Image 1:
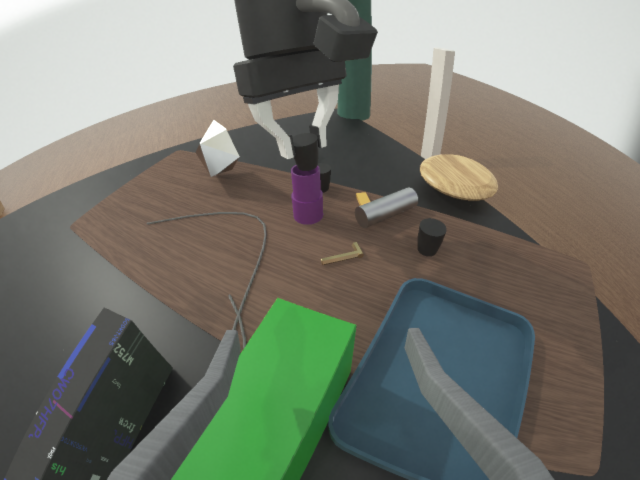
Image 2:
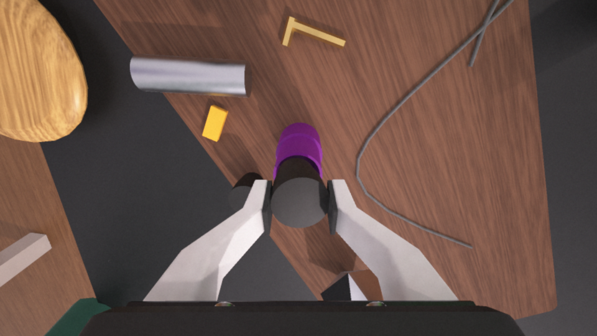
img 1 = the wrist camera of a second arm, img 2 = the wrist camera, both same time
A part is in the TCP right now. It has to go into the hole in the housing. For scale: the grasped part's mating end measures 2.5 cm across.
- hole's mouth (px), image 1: (305, 169)
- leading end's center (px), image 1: (307, 165)
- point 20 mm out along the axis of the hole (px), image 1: (304, 151)
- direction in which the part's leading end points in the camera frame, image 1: [0.12, 0.69, 0.72]
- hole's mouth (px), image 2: (297, 175)
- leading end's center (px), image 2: (295, 174)
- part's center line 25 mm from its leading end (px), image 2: (299, 199)
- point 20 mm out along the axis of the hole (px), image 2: (296, 193)
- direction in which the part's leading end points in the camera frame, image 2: [-0.09, -0.42, 0.90]
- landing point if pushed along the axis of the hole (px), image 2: (295, 170)
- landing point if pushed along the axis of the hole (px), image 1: (308, 170)
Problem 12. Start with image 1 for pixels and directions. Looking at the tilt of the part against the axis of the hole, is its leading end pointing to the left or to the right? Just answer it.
right
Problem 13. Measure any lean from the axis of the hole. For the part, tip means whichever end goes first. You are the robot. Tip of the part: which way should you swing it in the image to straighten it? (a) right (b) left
b
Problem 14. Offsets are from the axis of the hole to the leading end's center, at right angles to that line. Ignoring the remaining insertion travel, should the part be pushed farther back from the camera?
Yes.
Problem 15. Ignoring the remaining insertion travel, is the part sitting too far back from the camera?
No.
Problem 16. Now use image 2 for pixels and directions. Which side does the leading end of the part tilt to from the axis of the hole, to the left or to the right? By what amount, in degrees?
left, 6.7°
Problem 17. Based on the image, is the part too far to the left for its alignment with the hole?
Yes
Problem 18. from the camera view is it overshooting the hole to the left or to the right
to the left
